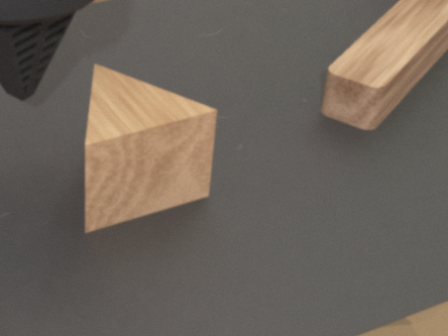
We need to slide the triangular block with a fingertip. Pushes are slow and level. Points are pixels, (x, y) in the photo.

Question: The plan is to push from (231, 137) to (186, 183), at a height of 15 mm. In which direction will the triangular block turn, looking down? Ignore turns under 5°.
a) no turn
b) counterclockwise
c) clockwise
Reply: c
